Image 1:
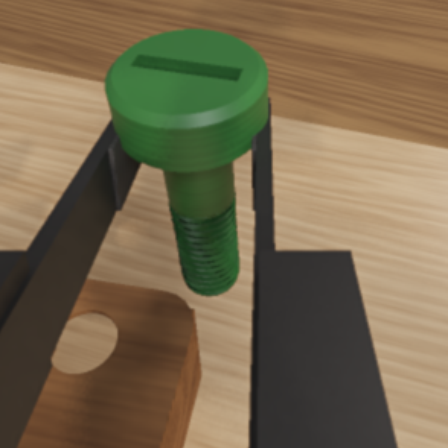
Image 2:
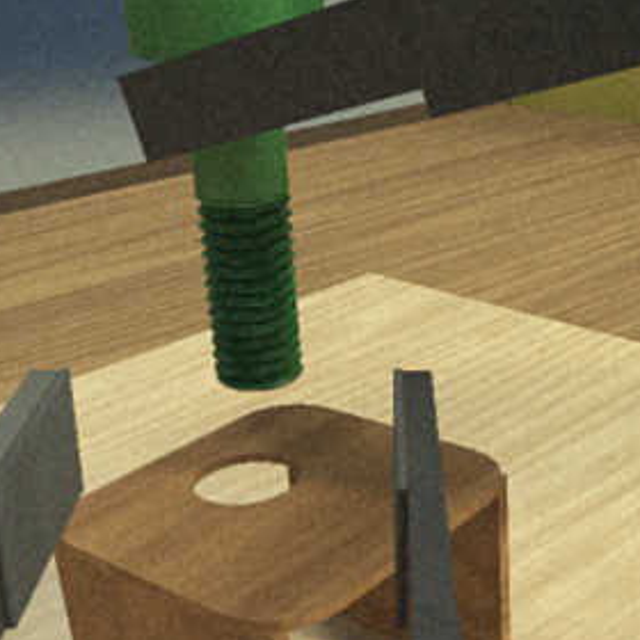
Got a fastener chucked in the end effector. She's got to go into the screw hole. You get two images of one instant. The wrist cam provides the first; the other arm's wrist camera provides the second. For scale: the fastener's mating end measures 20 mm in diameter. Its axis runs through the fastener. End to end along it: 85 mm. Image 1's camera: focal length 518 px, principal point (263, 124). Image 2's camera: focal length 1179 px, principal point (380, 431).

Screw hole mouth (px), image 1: (83, 340)
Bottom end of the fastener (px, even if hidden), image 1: (211, 271)
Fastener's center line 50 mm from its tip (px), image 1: (199, 171)
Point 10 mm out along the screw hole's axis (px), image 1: (76, 323)
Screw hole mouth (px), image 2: (246, 477)
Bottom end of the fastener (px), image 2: (259, 374)
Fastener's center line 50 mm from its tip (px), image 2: (238, 149)
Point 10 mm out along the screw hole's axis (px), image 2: (240, 429)
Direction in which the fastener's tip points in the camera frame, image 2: [0.04, 0.89, 0.46]
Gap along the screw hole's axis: 2.6 mm
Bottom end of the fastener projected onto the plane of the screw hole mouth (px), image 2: (260, 385)
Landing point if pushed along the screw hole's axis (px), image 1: (211, 276)
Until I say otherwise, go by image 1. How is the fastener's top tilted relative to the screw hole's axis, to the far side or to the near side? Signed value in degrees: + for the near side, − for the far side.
+2
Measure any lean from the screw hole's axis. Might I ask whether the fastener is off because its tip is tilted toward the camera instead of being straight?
No
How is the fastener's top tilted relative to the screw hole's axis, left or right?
Left
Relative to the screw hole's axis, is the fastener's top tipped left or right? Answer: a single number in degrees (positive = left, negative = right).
+2
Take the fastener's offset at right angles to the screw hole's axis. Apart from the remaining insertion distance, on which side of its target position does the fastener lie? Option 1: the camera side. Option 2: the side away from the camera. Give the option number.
2
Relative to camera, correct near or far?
Near
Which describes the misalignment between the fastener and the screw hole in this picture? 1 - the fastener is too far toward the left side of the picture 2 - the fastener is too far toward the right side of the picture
2
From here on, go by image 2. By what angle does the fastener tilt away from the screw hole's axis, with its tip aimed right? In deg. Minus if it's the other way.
-1
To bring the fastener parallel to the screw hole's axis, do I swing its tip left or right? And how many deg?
Right, 1 degree
